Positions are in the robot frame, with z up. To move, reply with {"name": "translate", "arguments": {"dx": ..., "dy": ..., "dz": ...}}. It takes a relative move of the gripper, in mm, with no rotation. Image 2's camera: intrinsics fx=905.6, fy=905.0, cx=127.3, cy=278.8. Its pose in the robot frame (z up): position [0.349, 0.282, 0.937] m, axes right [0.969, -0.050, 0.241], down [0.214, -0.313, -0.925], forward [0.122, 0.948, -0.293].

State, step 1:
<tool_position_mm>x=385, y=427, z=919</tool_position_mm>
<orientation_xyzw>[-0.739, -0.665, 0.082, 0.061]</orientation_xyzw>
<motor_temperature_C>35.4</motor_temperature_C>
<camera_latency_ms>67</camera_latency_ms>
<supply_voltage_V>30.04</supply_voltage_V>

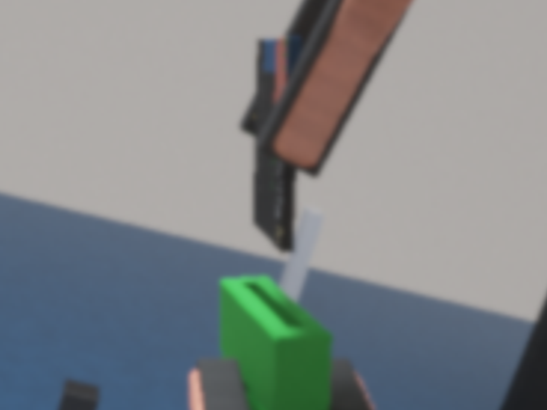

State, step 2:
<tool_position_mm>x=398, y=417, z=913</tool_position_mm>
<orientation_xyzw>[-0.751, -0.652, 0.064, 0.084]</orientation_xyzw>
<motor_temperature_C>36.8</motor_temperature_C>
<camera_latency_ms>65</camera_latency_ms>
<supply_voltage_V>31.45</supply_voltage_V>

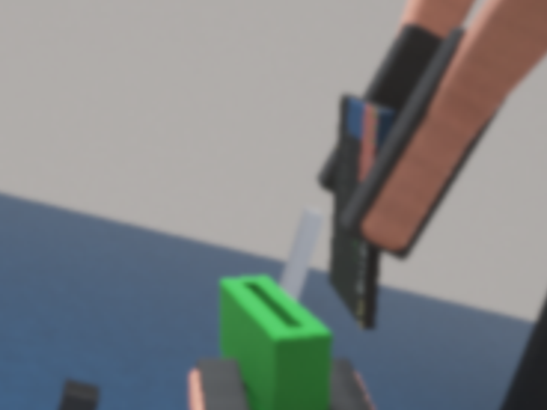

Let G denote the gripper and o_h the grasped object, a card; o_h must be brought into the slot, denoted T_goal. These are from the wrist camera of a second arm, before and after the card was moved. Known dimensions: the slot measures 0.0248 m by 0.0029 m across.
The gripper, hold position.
{"name": "translate", "arguments": {"dx": 0, "dy": 0, "dz": 0}}

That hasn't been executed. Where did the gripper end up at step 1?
x=385, y=427, z=919

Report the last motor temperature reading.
36.8 C
